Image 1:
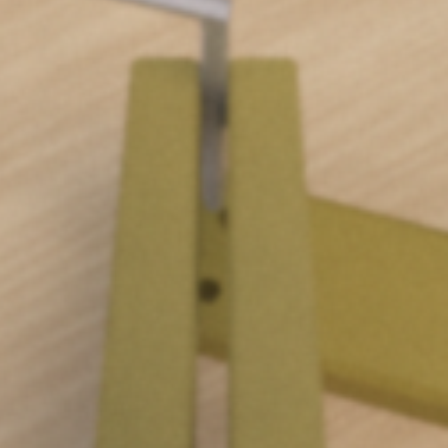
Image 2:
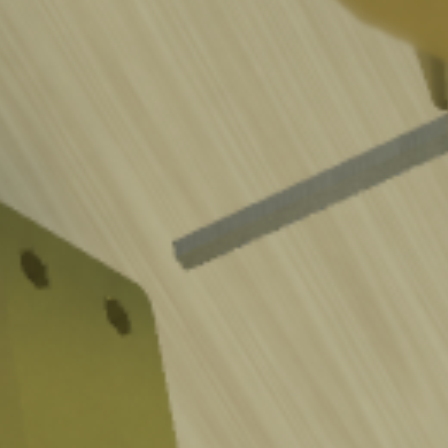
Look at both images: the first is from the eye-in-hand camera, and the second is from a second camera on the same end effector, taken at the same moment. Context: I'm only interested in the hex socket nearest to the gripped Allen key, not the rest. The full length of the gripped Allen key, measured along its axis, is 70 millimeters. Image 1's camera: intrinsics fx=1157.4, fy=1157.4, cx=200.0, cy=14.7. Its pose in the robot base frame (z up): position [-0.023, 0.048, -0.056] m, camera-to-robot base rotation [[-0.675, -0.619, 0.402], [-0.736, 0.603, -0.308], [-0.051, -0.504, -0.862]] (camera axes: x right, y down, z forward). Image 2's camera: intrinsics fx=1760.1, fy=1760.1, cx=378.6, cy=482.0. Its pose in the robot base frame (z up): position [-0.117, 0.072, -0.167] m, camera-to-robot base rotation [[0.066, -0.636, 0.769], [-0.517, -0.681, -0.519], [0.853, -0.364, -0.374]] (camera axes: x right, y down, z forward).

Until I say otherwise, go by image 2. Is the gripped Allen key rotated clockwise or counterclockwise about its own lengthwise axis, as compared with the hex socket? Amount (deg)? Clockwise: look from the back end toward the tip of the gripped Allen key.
Hard to tell from this view: probably between 9 degrees clockwise and 33 degrees counterclockwise. I'd look again from closer, or from another side.
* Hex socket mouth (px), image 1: (230, 218)
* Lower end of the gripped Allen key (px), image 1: (213, 202)
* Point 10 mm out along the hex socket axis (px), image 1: (228, 197)
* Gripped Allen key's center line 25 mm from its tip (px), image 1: (214, 146)
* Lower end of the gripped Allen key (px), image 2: (181, 255)
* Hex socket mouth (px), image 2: (118, 315)
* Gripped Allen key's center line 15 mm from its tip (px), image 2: (304, 199)
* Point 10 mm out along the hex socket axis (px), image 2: (196, 277)
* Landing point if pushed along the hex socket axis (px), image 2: (107, 293)
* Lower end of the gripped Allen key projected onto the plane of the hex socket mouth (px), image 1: (216, 221)
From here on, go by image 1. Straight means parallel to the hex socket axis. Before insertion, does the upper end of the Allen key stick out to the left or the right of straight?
right
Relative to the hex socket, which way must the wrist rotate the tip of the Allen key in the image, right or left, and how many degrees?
Right, 2 degrees
